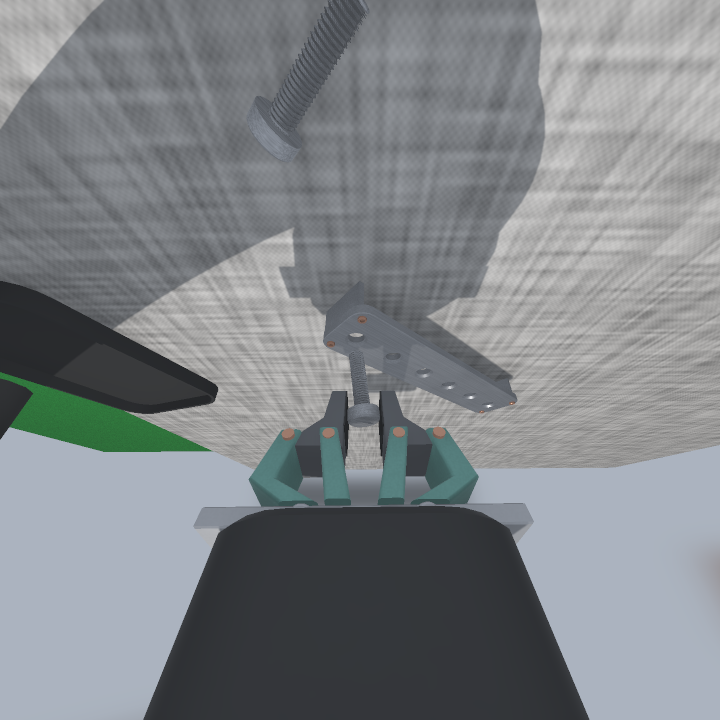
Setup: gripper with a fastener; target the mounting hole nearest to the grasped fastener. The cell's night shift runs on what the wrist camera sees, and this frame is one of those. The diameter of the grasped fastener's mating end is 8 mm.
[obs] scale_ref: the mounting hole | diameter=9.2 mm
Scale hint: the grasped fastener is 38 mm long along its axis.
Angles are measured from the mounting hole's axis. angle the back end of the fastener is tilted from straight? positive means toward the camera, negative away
+2°
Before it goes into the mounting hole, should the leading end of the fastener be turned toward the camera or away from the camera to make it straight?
toward
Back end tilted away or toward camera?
toward
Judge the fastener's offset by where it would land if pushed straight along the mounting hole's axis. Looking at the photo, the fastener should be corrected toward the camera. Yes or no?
Yes
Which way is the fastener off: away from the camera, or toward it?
away
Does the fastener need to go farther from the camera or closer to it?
Closer to the camera, by 2.4 mm.
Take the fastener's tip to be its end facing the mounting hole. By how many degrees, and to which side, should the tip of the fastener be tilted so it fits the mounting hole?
7° to the right
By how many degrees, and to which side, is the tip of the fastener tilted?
7° to the left
